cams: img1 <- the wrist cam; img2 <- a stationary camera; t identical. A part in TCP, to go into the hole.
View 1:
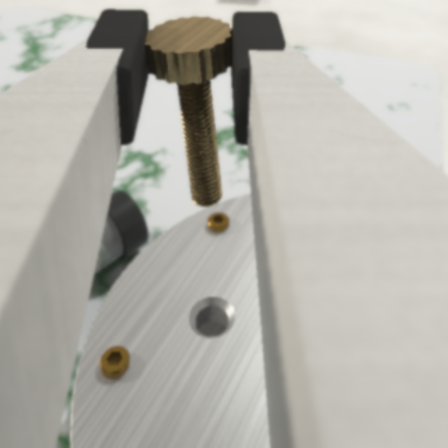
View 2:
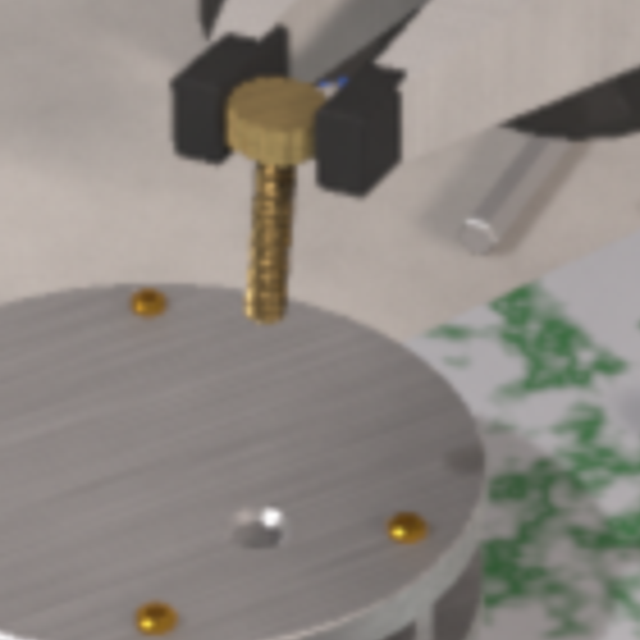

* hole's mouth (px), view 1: (212, 316)
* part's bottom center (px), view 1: (207, 196)
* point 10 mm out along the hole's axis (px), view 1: (210, 283)
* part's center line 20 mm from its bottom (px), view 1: (196, 106)
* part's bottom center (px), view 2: (265, 313)
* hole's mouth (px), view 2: (256, 529)
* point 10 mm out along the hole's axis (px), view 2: (257, 470)
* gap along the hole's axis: 35.2 mm
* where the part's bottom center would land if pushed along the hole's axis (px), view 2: (264, 522)
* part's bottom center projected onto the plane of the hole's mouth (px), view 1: (211, 325)
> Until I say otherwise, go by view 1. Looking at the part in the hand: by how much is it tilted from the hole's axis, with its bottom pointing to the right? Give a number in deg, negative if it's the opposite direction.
3.6
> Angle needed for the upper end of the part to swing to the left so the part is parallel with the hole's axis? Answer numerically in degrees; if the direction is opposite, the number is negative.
-3.6
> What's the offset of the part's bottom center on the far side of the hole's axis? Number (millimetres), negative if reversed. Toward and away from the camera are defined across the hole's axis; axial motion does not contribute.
-2.0
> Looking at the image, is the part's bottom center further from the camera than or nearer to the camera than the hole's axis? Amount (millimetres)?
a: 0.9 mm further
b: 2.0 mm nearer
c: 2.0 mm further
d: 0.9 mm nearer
b
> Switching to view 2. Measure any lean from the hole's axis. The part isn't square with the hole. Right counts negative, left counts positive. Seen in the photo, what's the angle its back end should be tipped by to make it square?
3.1°
